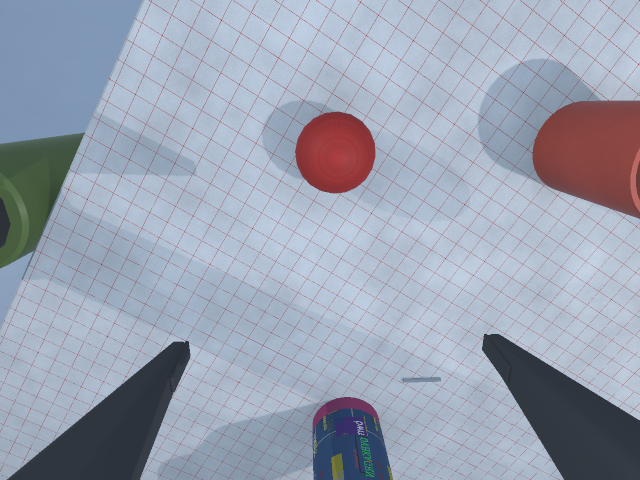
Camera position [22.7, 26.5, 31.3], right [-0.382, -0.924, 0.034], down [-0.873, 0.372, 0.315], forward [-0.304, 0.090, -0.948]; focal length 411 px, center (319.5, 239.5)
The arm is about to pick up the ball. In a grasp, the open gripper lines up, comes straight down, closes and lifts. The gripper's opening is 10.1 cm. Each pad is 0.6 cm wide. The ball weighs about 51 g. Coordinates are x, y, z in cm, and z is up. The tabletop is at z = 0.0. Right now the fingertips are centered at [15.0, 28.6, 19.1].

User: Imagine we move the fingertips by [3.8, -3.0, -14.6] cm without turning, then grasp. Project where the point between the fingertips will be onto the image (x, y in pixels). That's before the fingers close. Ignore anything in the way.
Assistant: [342, 156]

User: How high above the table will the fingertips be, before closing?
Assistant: 4.5 cm

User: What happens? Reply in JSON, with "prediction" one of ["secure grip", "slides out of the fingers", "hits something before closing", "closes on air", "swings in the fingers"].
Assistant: {"prediction": "slides out of the fingers"}

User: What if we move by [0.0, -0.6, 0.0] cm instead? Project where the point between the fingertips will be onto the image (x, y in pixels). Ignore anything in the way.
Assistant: [354, 338]

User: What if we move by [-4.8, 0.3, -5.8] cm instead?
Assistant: [358, 358]

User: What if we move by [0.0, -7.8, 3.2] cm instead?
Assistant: [631, 308]

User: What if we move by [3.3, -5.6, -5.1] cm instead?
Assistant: [422, 169]

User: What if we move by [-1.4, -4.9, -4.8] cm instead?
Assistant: [441, 271]

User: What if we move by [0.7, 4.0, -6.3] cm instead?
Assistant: [247, 290]

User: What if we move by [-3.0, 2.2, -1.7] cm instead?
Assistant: [311, 398]

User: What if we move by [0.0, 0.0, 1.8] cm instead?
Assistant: [342, 378]
